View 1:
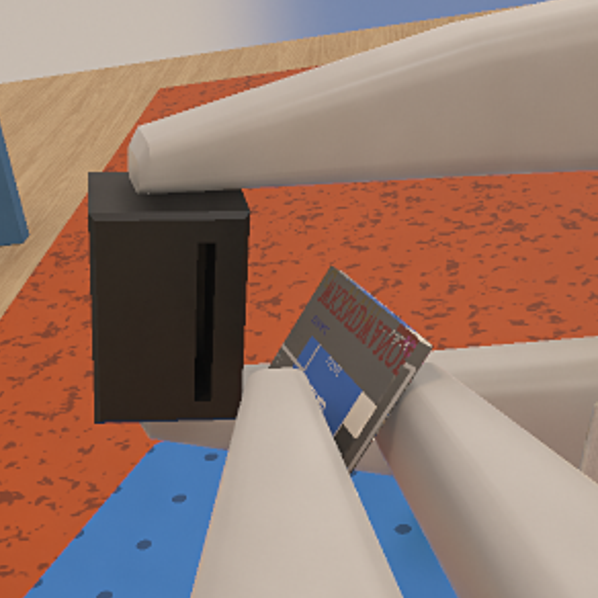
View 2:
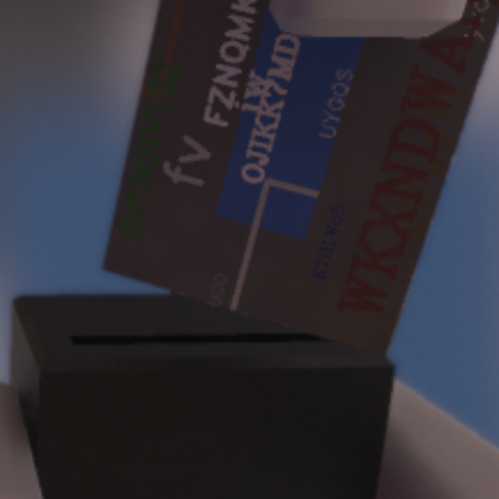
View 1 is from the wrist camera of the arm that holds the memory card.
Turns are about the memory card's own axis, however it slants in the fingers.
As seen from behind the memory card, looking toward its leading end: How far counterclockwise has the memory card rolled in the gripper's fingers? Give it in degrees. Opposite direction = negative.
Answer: -30
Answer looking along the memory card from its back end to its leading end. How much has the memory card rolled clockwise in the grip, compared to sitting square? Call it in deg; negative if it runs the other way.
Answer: 30
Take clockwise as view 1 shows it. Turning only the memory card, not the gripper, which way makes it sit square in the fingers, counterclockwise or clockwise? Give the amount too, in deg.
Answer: 30° counterclockwise
